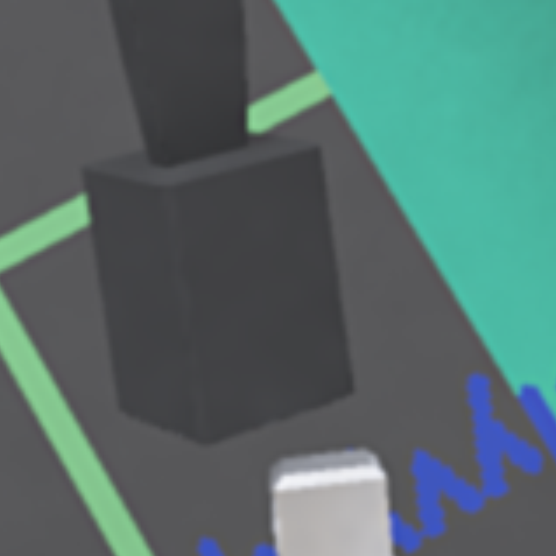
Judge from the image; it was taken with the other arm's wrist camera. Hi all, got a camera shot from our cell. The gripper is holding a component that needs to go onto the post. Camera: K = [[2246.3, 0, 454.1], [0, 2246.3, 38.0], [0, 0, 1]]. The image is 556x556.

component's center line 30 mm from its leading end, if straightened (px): (201, 17)

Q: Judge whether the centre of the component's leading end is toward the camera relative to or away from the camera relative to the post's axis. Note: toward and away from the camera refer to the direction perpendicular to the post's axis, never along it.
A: away

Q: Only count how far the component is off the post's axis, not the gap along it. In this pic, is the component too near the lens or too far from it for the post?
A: Too far
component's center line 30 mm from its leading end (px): (180, 23)
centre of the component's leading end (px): (236, 403)

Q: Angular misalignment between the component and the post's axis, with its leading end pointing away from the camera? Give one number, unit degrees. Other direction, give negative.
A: 8

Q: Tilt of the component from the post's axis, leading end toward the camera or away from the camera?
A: away
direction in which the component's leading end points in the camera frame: [0.12, 0.98, 0.16]
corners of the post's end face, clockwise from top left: (279, 459), (365, 449), (373, 465), (283, 476)

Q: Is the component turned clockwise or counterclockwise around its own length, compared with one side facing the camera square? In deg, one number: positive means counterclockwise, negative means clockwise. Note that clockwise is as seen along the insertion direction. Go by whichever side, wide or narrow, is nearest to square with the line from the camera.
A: 28

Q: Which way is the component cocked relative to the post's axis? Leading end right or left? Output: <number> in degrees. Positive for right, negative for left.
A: 3

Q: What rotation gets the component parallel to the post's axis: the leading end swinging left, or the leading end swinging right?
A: left
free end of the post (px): (325, 462)
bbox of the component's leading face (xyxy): [114, 362, 360, 449]
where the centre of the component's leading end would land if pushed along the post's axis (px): (240, 453)

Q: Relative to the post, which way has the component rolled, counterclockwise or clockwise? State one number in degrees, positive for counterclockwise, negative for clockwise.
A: 28
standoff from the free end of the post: 4 mm
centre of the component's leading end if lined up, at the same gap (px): (320, 410)
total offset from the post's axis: 9 mm
